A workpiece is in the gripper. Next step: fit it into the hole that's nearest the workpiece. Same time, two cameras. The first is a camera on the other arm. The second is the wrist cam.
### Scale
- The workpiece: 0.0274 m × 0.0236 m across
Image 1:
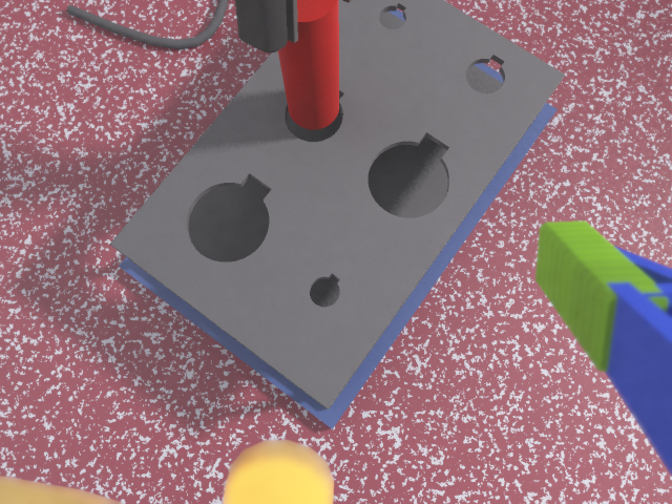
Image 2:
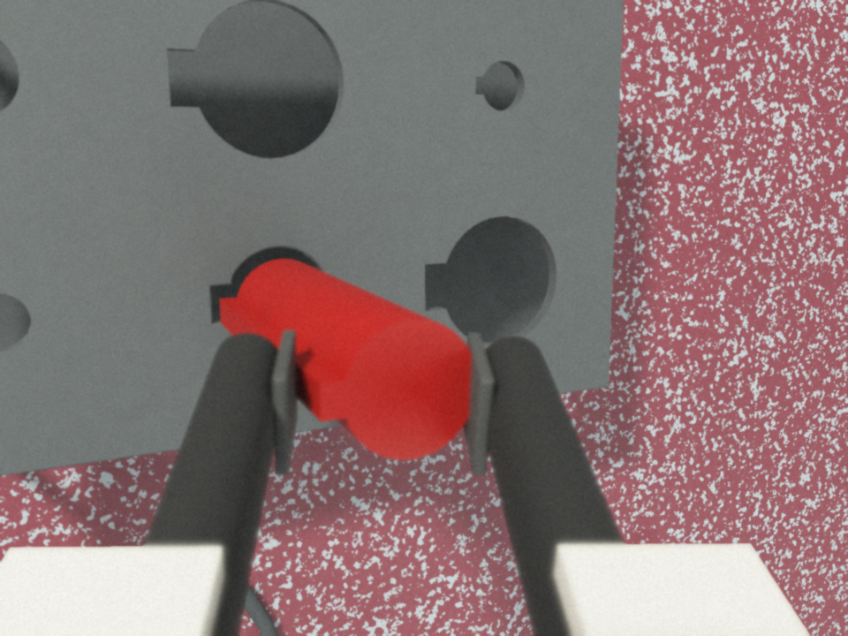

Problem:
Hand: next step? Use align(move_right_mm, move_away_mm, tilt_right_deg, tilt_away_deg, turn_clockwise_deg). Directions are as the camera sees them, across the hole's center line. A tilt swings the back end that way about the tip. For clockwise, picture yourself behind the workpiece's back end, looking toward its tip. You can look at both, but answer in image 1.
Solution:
align(-0.4, -0.9, 0, 0, 0)

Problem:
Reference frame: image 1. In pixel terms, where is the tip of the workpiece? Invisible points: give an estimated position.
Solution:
(313, 106)

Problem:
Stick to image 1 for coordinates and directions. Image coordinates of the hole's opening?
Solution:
(313, 115)

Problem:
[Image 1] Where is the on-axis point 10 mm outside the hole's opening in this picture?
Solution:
(312, 105)

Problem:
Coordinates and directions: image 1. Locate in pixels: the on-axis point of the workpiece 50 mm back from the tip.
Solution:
(308, 44)

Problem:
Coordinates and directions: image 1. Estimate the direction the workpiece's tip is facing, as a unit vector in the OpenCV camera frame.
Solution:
[0.00, 0.25, 0.97]

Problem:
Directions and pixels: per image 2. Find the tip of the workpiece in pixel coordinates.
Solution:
(283, 305)

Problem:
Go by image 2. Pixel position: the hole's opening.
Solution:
(280, 299)

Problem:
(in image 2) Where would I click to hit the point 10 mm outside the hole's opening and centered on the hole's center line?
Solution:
(290, 306)

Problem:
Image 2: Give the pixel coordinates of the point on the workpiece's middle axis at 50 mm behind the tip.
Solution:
(349, 349)

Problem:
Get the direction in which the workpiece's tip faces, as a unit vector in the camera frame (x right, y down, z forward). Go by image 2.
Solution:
[-0.41, -0.18, 0.90]

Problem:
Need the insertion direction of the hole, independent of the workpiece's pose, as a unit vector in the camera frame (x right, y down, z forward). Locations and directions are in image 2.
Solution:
[-0.41, -0.18, 0.89]

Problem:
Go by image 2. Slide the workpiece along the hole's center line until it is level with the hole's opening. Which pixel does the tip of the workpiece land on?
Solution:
(276, 301)

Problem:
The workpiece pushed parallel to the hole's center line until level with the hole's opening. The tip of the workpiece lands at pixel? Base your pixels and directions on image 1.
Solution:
(314, 113)

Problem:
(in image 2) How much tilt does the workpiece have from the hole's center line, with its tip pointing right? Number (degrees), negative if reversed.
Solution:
0
